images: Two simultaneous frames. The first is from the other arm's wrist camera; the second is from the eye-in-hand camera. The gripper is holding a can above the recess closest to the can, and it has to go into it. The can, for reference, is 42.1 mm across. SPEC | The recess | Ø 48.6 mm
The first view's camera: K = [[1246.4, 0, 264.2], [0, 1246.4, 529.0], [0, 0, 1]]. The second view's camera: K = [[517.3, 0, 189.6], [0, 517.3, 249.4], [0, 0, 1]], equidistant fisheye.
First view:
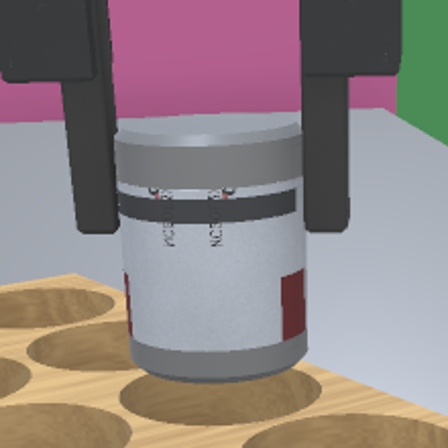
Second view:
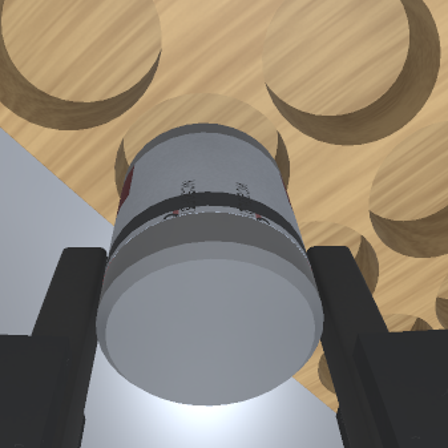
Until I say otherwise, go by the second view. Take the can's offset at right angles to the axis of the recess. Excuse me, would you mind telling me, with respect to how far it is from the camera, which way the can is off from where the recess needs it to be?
Too far from the camera
